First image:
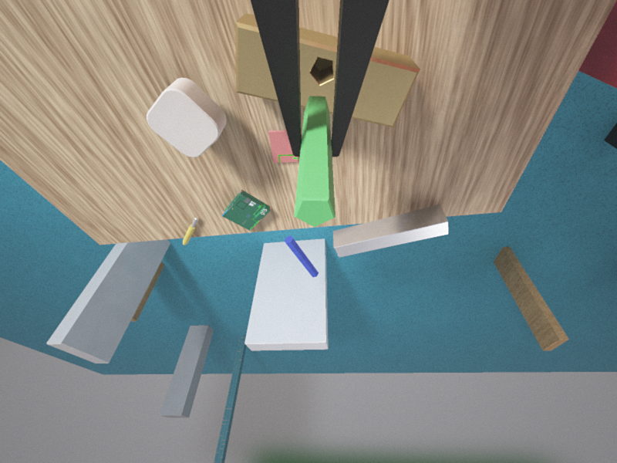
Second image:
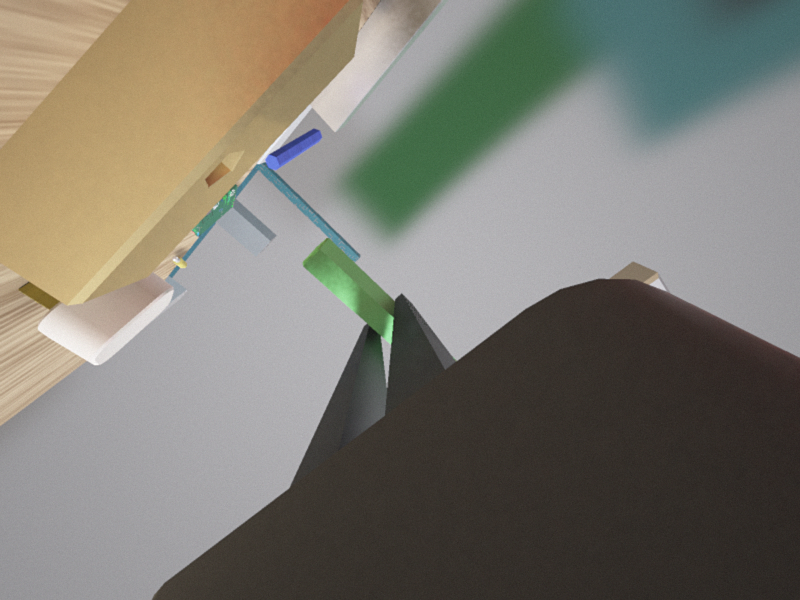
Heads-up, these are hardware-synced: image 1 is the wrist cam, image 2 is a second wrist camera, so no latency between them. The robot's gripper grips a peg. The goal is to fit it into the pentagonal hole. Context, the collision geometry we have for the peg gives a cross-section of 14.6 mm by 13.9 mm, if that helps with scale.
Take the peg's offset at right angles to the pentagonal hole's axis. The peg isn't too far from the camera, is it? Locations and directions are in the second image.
Yes, it is.
